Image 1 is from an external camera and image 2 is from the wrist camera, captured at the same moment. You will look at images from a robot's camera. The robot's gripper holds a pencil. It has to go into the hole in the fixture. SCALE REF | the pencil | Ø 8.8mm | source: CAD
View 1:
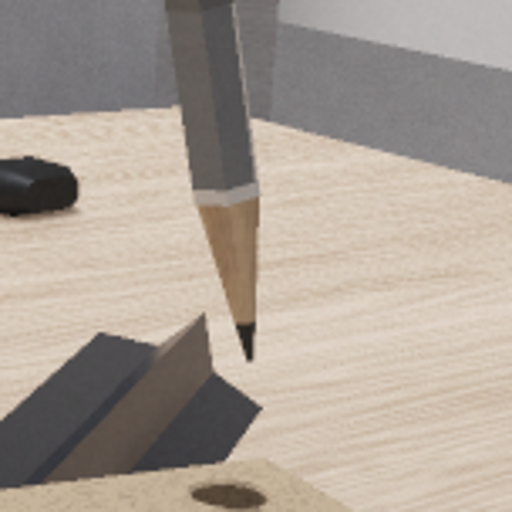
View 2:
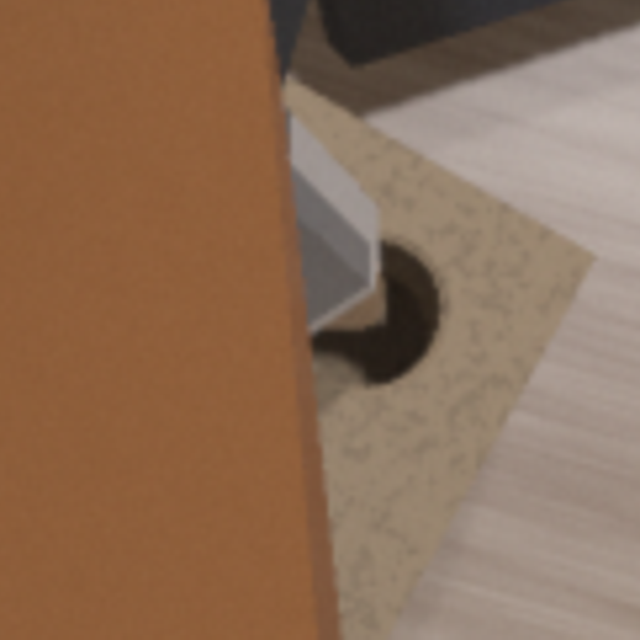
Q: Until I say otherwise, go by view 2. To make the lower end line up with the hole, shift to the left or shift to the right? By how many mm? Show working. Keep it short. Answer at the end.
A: Lower end at (378, 318), hole at (369, 313)
Gap along the axis ≈ 16.9 mm
Pushed straight in, it lands at (375, 331)
Its miss has a component of 6.8 px to the right
Scale that way ≈ 15.5 px/mm
Offset = 6.8 / 15.5 = 0.4 mm
Answer: 0.4 mm left

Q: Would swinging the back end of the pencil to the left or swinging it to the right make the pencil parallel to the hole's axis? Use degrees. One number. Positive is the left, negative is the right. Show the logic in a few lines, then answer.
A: Lower end at (378, 318)
10 mm back along its center line: (346, 289)
If it were straight, that would be at (381, 310)
The difference has a component of 36.7 px to the left
At about 17.79 px/mm, that's 36.7 / 17.79 = 2.1 mm
Its back end leans asin(2.1 / 10) = 12° that way, so its lower end points to the right
Answer: -12

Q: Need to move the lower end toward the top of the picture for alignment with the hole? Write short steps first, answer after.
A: Lower end at (378, 318), hole at (369, 313)
Gap along the axis ≈ 16.9 mm
Pushed straight in, it lands at (375, 331)
Its miss has a component of 18.6 px toward the bottom of the picture
Scale that way ≈ 16.15 px/mm
Offset = 18.6 / 16.15 = 1.2 mm
Answer: Yes

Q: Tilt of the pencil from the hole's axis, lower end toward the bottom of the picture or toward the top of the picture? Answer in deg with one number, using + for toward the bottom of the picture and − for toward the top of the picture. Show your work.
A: Lower end at (378, 318)
10 mm back along its center line: (346, 289)
If it were straight, that would be at (381, 310)
The difference has a component of 20.7 px toward the top of the picture
At about 18.49 px/mm, that's 20.7 / 18.49 = 1.1 mm
Its back end leans asin(1.1 / 10) = 6° that way, so its lower end points toward the bottom of the picture
Answer: 6
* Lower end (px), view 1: (250, 360)
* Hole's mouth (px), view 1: (229, 493)
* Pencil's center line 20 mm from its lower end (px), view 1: (227, 200)
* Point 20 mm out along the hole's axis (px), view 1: (242, 333)
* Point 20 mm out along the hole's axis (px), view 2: (373, 295)
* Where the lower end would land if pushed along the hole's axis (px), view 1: (239, 494)

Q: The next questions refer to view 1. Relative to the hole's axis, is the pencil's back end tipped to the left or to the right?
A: Left

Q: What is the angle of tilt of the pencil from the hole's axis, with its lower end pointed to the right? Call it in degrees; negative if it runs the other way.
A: 12
